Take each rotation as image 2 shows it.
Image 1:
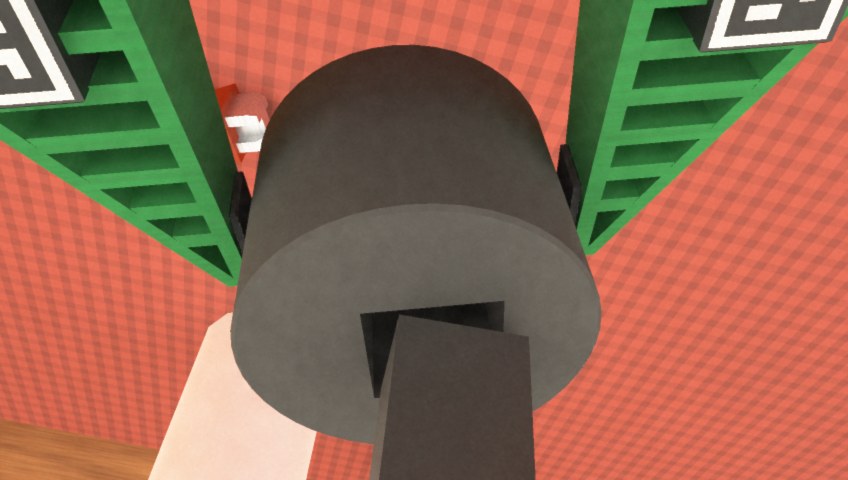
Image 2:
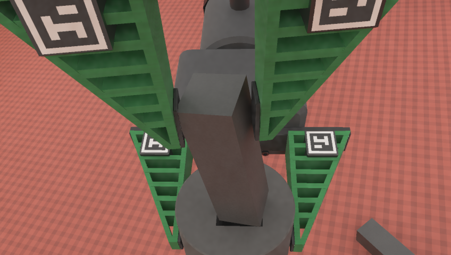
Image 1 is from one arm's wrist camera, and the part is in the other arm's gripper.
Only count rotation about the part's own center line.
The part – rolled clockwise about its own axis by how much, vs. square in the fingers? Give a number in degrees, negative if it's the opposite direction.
20
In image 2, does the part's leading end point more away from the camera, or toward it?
away
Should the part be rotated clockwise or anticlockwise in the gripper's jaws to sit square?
anticlockwise
